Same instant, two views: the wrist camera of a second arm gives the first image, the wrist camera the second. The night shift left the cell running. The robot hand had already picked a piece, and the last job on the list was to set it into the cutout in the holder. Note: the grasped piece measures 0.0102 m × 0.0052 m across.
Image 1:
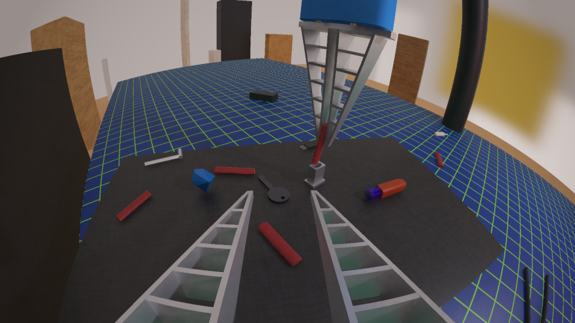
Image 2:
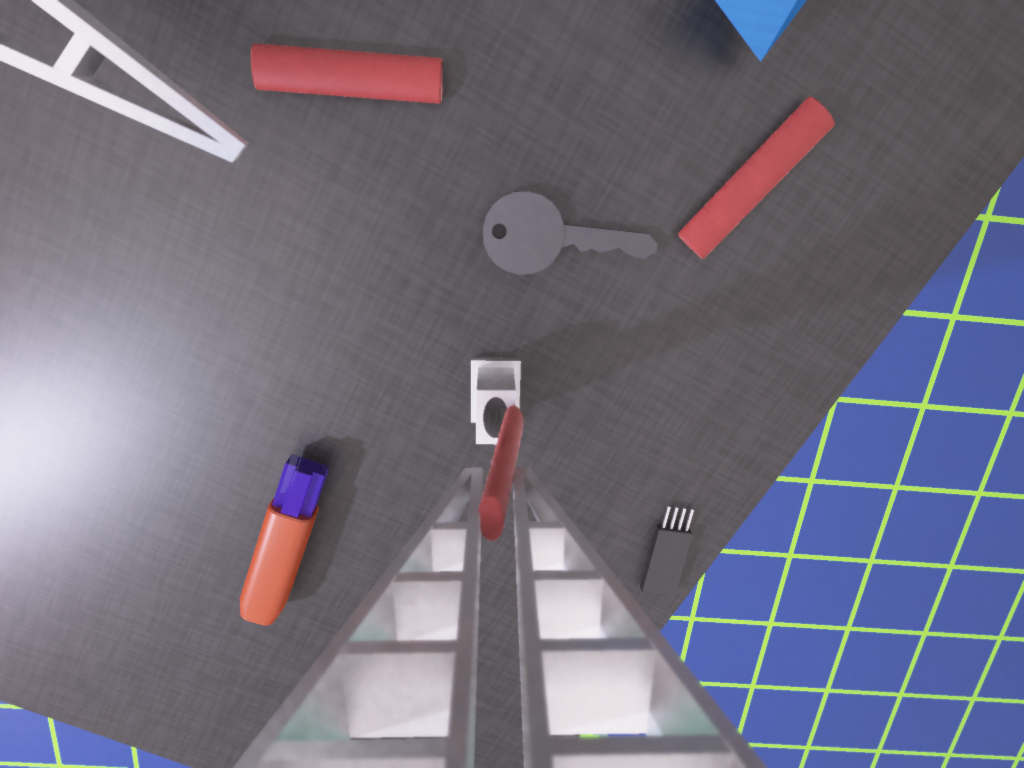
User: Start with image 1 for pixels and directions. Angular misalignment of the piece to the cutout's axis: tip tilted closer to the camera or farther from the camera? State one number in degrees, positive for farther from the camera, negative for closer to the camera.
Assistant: +3
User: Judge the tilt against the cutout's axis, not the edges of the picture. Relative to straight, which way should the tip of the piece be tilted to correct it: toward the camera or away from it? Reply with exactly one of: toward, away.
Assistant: toward
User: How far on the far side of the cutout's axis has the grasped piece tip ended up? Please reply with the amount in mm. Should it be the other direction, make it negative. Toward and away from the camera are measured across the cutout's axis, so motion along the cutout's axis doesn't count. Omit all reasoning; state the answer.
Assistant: +3.7
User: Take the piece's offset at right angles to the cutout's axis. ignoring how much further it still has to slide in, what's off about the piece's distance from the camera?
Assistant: it's too far
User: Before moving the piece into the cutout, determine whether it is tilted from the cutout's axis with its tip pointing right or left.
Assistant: Left
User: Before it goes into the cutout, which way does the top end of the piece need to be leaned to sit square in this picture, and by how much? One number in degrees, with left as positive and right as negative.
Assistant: 7°
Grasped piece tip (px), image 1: [314, 162]
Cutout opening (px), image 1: [317, 165]
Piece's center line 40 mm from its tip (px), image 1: [325, 129]
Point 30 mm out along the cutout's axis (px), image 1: [321, 139]
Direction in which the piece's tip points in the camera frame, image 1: [-0.17, 0.77, 0.61]
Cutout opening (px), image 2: [495, 417]
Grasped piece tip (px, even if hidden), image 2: [513, 422]
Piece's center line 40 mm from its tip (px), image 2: [494, 504]
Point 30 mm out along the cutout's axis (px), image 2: [495, 470]
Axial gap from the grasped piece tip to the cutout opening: 0.5 mm
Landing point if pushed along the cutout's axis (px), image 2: [513, 421]
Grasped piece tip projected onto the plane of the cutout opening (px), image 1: [314, 162]
